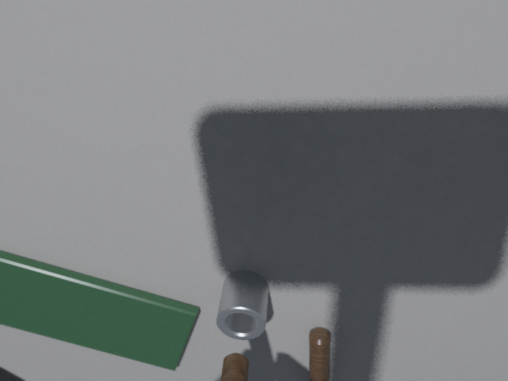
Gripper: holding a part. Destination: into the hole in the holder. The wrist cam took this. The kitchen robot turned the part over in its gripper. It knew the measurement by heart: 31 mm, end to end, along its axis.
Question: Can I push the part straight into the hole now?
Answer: Yes. It's lined up and straight, so slide it straight in.
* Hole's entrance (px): (240, 324)
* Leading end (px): (236, 358)
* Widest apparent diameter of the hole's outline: 31 px
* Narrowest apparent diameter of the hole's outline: 20 px
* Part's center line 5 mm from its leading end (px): (234, 375)
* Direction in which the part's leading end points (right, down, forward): [0.06, -0.57, 0.82]
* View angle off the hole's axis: 51°

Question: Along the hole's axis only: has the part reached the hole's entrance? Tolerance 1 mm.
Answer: No
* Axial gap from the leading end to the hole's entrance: 10.8 mm
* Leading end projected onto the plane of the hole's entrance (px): (241, 324)
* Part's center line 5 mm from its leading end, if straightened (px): (234, 375)
